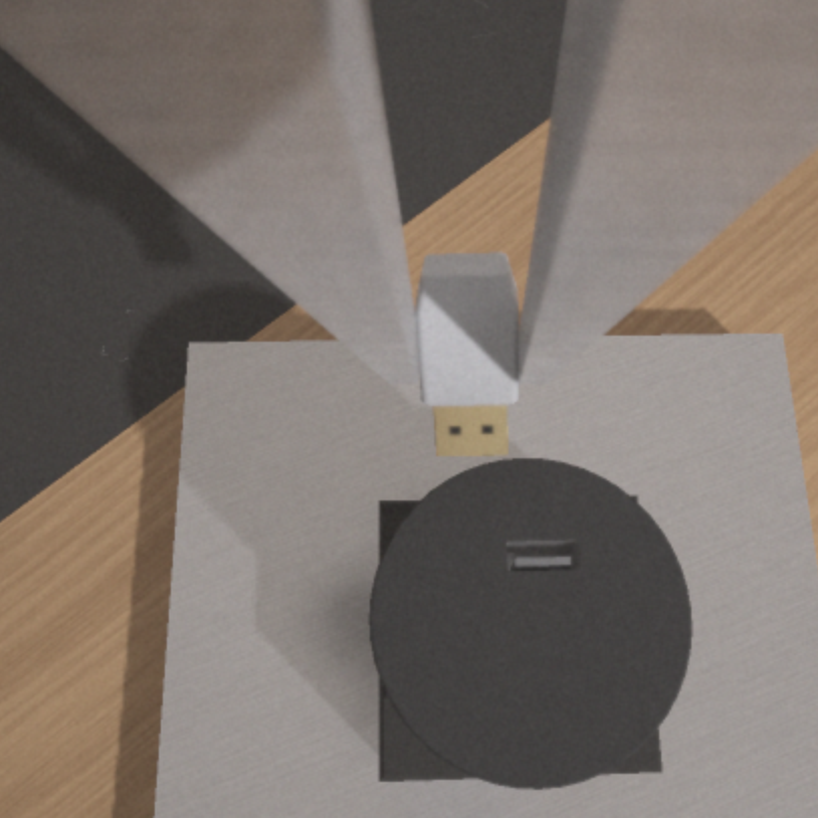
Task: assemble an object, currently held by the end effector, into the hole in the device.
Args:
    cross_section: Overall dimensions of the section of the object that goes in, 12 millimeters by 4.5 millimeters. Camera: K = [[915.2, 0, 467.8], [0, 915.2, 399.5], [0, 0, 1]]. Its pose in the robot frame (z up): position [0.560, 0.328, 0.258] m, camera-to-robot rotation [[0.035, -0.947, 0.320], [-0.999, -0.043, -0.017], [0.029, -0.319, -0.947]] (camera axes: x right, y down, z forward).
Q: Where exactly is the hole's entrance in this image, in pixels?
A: (543, 555)
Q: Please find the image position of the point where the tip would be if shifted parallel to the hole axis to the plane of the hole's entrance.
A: (470, 461)
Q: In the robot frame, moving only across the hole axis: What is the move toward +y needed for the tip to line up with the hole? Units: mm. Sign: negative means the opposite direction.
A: -13
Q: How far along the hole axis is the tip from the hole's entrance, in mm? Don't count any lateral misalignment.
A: Can't tell exactly from nearly end-on: roughly 0 to 12 mm. A side view would help.
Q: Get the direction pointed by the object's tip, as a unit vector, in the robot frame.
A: [-0.58, -0.08, -0.81]
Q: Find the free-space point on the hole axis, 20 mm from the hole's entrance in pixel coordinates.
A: (557, 534)
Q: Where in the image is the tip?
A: (472, 448)
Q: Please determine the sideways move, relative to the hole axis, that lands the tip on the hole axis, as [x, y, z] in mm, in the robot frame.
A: [-16.2, -13.0, 0.0]
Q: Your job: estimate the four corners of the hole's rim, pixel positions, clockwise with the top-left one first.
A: (506, 541), (578, 539), (580, 569), (507, 571)
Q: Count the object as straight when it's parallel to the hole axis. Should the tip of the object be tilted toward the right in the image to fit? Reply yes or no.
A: no
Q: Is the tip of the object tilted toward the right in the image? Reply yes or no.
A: yes
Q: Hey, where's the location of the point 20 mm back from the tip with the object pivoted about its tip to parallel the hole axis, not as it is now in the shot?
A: (476, 412)
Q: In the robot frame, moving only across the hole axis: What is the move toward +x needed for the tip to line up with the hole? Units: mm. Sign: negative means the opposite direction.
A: -16
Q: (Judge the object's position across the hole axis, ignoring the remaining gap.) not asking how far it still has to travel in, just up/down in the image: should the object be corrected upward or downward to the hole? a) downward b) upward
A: a
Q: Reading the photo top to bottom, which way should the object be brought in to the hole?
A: Toward the bottom
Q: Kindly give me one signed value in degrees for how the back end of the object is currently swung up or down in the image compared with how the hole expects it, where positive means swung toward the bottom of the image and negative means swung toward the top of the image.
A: -35.3°
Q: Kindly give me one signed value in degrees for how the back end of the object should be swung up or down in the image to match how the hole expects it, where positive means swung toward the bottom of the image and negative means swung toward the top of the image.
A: +35.3°
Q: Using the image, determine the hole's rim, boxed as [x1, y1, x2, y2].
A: [506, 539, 580, 571]
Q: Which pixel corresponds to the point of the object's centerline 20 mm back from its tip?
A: (468, 348)
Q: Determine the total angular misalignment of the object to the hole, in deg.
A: 35.5
